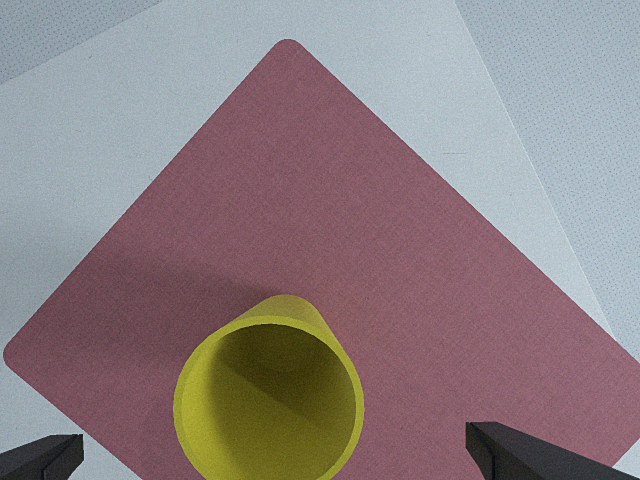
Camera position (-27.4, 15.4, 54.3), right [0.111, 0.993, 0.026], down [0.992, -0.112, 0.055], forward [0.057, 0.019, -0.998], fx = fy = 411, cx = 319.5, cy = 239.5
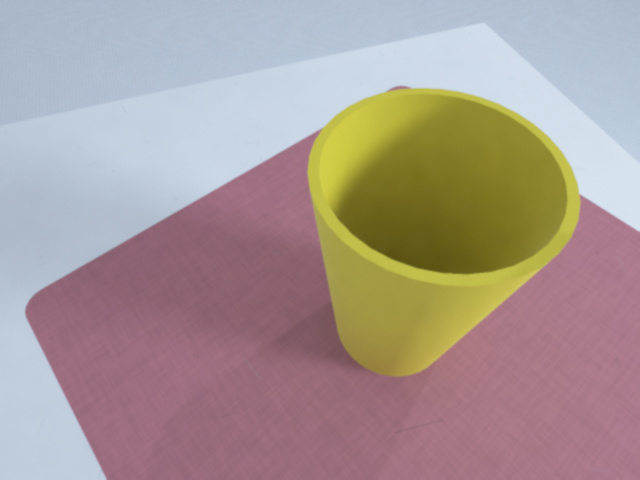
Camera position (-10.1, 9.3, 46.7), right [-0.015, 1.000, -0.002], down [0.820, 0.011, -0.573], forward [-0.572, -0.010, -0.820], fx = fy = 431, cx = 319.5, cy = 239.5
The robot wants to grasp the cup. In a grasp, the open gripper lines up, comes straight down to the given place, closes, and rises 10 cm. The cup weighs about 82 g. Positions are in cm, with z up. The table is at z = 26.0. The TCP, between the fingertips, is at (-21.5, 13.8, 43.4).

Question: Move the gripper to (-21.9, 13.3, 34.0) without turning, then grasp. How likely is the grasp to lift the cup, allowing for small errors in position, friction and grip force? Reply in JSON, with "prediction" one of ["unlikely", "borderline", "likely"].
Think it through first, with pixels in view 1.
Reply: Open fingertips: (175, 334) and (382, 329)
Their height above the table: 8.0 cm
Way in: clear.
The fingers overlap it by 3.1 cm from their tips.
Width at the pads: 7.1 cm
Once gripped, the pads press on it about 20° from head-on.
Weight: about 82 g
Center of mass: (279, 361), 2.5 cm horizontally from the middle of where it's gripped
The pads can hold that.
Answer: {"prediction": "likely"}
